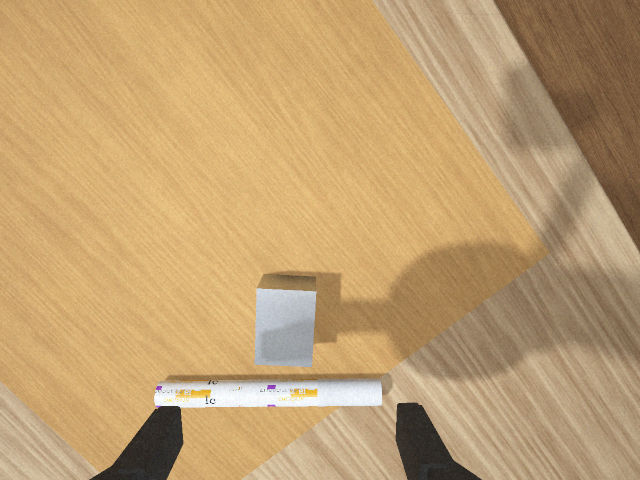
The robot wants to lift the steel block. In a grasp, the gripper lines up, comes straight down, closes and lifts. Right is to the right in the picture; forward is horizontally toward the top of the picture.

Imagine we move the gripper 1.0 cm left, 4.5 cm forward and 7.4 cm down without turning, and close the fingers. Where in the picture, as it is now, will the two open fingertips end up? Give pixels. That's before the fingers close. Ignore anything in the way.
(203, 268) and (353, 267)

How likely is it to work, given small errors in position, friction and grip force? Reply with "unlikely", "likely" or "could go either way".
could go either way

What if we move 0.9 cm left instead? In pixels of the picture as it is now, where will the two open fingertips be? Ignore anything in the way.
(159, 425) and (373, 422)

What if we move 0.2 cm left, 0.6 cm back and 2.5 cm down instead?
(197, 401) and (379, 398)

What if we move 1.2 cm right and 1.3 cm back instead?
(213, 453) and (422, 450)

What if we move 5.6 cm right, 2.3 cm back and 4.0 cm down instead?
(319, 411) and (484, 409)
